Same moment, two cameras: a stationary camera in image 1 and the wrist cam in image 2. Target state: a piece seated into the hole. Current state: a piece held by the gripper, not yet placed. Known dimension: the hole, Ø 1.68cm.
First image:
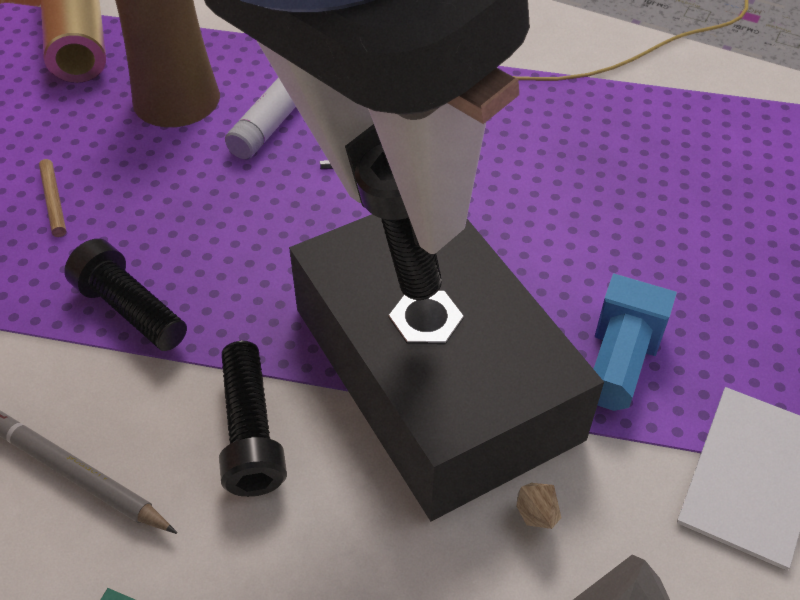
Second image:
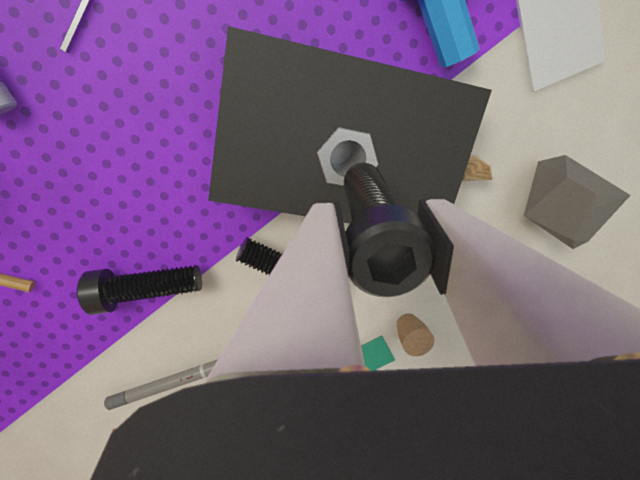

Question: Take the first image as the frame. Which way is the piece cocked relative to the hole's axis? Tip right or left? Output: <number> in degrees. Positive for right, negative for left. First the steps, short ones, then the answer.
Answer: Tip at (421, 284)
30 mm back along its center line: (408, 230)
If it were straight, that would be at (422, 227)
The difference has a component of 14.4 px left
At about 2.94 px/mm, that's 14.4 / 2.94 = 4.9 mm
Its tail end leans asin(4.9 / 30) = 9° that way, so its tip points right
So: 9

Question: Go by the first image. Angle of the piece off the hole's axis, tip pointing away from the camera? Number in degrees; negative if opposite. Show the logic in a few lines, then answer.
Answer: If it were straight, the piece would be seen about 40° from end-on
It's seen about 38° from end-on
Its tail end leans 40 - 38 = 2° towards the camera, so its tip points away from the camera
So: 2

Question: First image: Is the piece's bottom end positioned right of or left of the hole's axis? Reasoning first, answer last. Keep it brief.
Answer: Tip at (421, 284), hole at (426, 315)
Gap along the axis ≈ 23.7 mm
Pushed straight in, it lands at (419, 323)
Its miss has a component of 6.1 px left
Scale that way ≈ 2.6 px/mm
Offset = 6.1 / 2.6 = 2.3 mm
So: Left

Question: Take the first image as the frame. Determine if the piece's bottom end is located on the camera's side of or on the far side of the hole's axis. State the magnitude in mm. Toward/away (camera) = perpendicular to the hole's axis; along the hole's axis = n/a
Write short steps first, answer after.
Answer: The first image: tip at (421, 284), hole at (426, 315)
The second image: tip at (362, 180), hole at (348, 159)
Let g be the gap along the axis, d the offset away from the first image's camera, and s the offset to the right in the first image
s ≈ -2.3 mm
In the first image it looks 11.3 mm out along the axis: 0.62 g + 0.79 d = 11.3
In the second image it looks 10.0 mm out along the axis: 0.25 g - 0.97 d + 0.02 s = 10.0
Solving: g = 23.7 mm, d = -4.3 mm
So: 4.3 mm to the camera's side
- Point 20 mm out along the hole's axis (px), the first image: (427, 281)
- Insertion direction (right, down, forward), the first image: [0.00, 0.63, 0.78]
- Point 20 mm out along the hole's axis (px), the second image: (357, 167)
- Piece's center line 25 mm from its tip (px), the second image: (371, 206)
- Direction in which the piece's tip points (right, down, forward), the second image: [-0.04, -0.50, 0.87]
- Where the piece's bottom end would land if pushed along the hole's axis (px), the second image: (351, 169)

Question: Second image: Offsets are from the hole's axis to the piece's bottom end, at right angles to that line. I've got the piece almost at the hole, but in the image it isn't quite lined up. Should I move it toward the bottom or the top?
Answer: top

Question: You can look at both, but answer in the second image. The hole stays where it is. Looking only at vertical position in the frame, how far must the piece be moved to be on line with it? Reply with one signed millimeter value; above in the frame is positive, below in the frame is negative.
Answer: +4.6 mm

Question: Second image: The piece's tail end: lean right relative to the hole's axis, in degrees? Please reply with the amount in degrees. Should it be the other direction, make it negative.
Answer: -5
